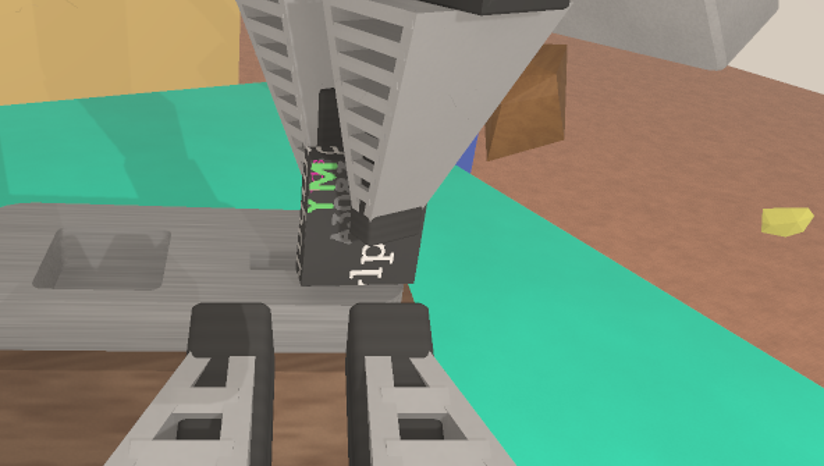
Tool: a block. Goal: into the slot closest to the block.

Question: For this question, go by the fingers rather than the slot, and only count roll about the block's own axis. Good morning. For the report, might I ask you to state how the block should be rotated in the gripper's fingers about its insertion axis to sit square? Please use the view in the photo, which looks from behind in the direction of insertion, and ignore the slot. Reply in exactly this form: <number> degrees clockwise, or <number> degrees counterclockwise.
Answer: 20 degrees counterclockwise
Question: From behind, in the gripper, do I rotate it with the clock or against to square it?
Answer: against
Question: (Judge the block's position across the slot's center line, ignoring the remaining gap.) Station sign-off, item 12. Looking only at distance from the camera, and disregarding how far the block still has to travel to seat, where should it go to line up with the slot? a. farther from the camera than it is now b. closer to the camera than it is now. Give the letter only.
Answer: a
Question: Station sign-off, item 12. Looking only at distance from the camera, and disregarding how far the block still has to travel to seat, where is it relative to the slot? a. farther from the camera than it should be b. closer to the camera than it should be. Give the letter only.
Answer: b
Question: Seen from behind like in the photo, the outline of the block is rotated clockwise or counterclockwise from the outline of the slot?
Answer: counterclockwise
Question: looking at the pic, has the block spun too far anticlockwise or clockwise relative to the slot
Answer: anticlockwise
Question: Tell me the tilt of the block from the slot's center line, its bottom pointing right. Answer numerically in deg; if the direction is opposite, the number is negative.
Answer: 0
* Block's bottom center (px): (354, 276)
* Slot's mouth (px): (305, 260)
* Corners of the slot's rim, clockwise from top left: (249, 250), (358, 252), (363, 271), (249, 269)
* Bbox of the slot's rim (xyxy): [249, 250, 363, 271]
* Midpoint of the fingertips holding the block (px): (357, 215)
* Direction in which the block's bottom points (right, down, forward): [-0.08, 0.90, 0.44]
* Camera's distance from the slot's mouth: 18.9 cm
